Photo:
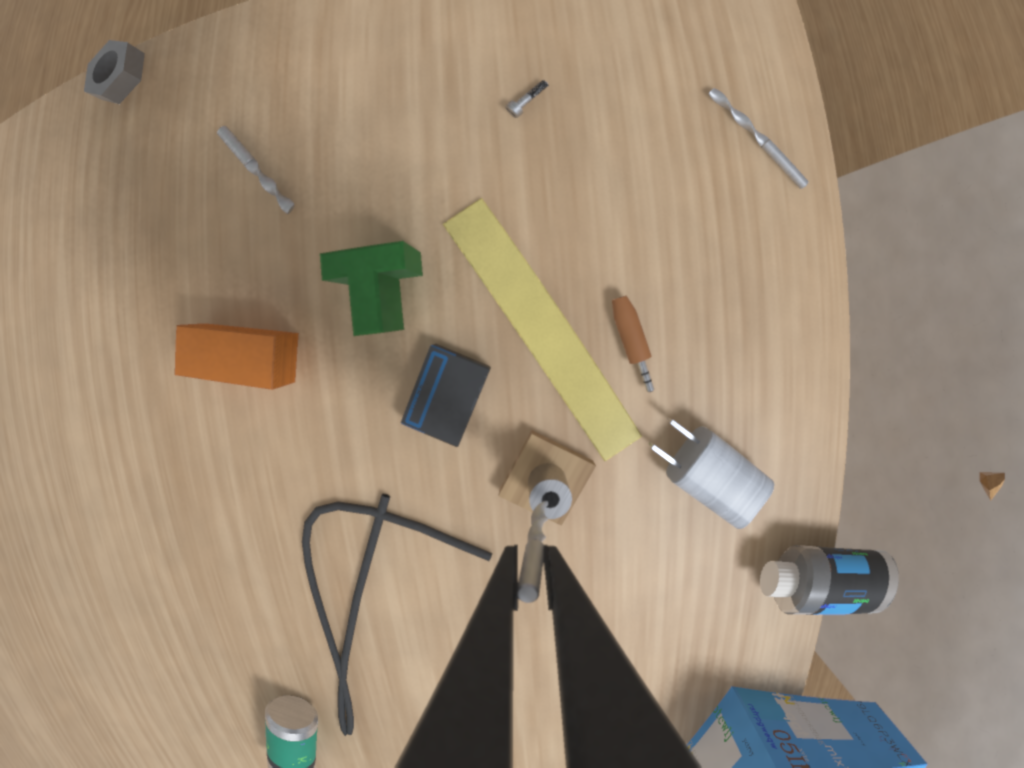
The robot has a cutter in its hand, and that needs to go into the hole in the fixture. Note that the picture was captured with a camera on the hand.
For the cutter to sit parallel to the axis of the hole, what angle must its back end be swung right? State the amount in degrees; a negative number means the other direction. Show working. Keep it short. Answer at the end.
Leading end at [541, 506]
50 mm back along its center line: [530, 574]
If it were straight, that would be at [550, 573]
The difference has a component of 19.2 px left
At about 3.72 px/mm, that's 19.2 / 3.72 = 5.2 mm
Its back end leans asin(5.2 / 50) = 6° that way, so its leading end points right
So: 6

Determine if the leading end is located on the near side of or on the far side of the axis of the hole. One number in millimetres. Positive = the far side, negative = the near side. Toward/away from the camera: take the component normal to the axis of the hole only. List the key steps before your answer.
Leading end at [541, 506], hole at [550, 499]
Gap along the axis ≈ 6.9 mm
Pushed straight in, it lands at [540, 499]
Its miss has a component of 1.7 px to the near side
Scale that way ≈ 2.47 px/mm
Offset = 1.7 / 2.47 = 0.7 mm
So: -0.7

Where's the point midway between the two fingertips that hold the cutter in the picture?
[530, 551]

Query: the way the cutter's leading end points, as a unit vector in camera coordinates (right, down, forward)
[0.11, -0.14, 0.98]
